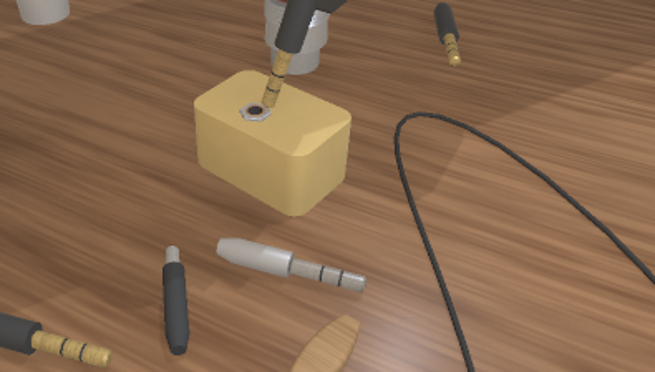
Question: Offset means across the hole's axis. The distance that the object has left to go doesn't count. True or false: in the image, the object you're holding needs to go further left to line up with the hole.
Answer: True
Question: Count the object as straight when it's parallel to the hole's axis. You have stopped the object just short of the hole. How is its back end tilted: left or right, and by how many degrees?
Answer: Right, 16°
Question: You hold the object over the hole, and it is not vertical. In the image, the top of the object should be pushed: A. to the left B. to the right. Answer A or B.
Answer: A
